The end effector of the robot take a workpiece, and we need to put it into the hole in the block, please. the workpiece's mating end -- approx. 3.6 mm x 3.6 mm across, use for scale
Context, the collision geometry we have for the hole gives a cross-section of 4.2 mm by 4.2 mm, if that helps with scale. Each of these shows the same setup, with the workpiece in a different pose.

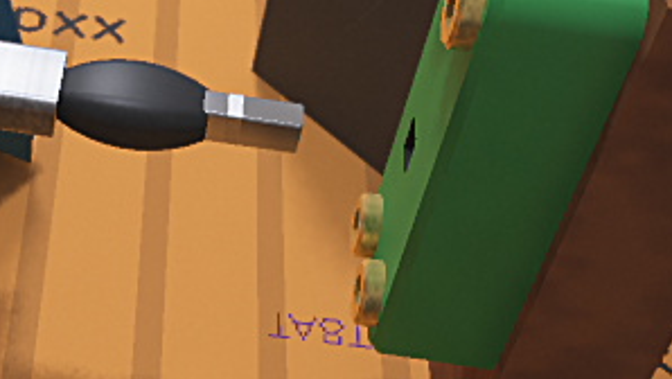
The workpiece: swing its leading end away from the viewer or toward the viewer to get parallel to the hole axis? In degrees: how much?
0 degrees
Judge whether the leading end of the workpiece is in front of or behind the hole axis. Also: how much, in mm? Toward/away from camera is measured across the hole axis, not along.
0 mm
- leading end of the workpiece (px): [299, 129]
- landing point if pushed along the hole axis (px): [409, 145]

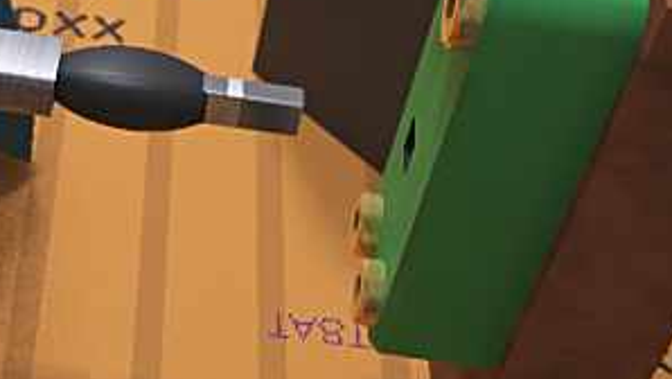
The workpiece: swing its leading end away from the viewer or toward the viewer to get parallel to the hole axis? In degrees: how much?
0 degrees
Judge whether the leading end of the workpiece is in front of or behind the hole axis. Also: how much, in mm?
1 mm in front
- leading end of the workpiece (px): [299, 113]
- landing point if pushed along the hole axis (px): [414, 129]

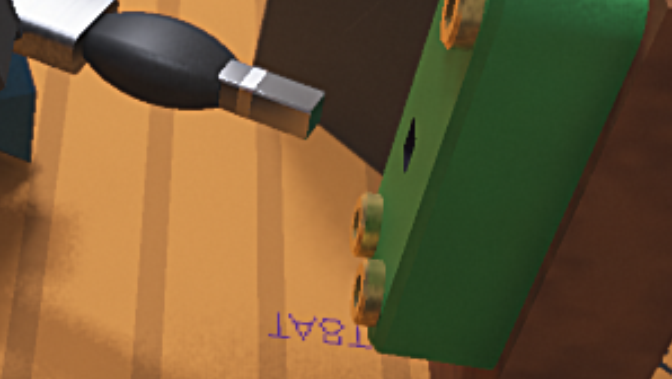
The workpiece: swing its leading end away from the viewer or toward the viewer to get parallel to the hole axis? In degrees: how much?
20 degrees away
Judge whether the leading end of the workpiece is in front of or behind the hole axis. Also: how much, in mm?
5 mm in front
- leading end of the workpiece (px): [315, 116]
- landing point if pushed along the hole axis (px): [422, 132]

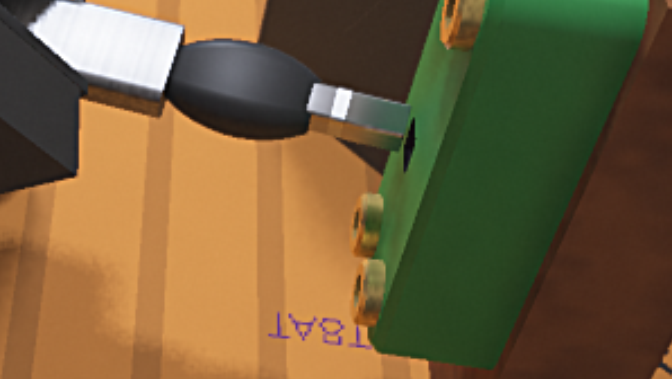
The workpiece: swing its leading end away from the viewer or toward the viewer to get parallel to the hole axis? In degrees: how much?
9 degrees away
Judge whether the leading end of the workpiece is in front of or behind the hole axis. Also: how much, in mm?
0 mm
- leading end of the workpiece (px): [405, 129]
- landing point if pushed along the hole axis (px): [411, 130]

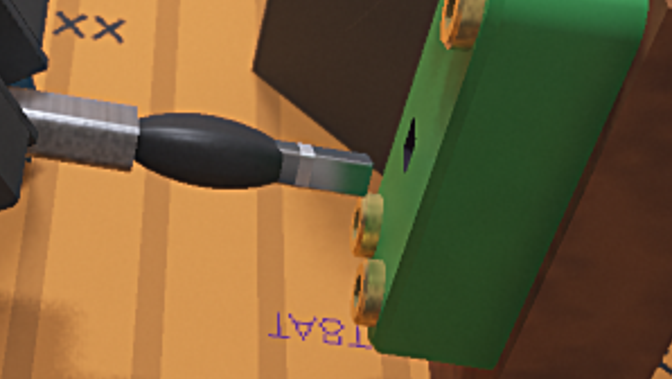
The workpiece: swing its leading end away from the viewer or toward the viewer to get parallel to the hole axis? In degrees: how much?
4 degrees toward
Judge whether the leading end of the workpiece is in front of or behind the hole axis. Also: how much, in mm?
3 mm behind
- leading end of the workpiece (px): [366, 176]
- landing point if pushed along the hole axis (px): [397, 180]

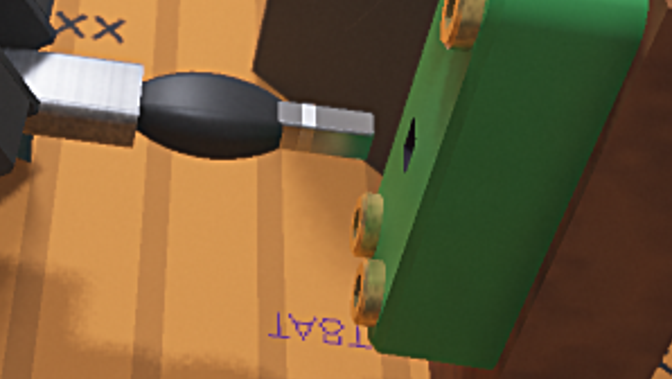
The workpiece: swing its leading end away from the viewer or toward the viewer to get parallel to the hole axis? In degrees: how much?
1 degree toward
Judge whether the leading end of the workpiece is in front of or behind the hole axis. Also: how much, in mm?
6 mm behind
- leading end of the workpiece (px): [369, 137]
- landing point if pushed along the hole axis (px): [398, 141]

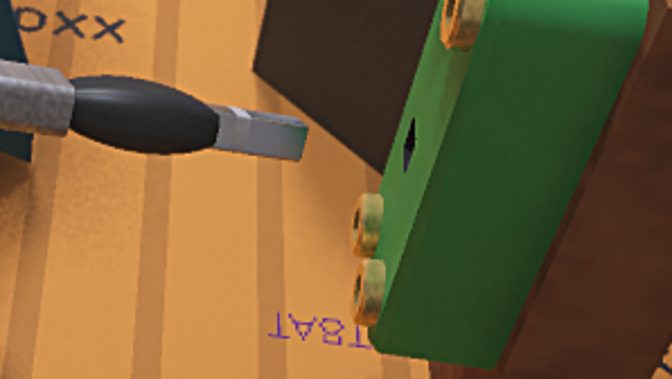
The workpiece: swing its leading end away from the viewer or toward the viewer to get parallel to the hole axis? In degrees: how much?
16 degrees toward
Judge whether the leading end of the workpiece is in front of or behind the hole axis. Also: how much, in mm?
3 mm in front
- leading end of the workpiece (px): [298, 140]
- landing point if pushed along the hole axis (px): [413, 157]

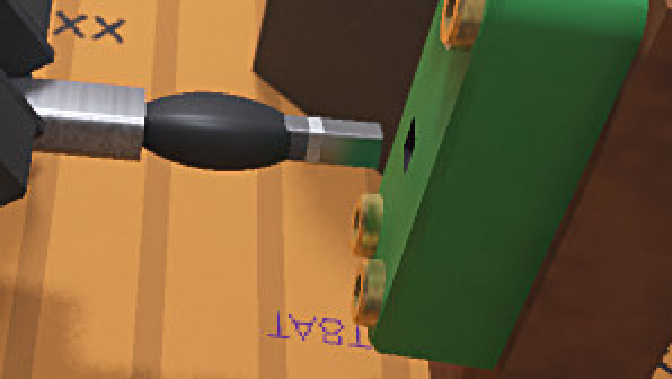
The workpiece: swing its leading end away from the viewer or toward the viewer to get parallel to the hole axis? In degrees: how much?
1 degree toward
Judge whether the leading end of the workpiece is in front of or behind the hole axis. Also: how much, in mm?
4 mm behind
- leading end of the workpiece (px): [378, 146]
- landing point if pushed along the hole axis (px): [401, 150]
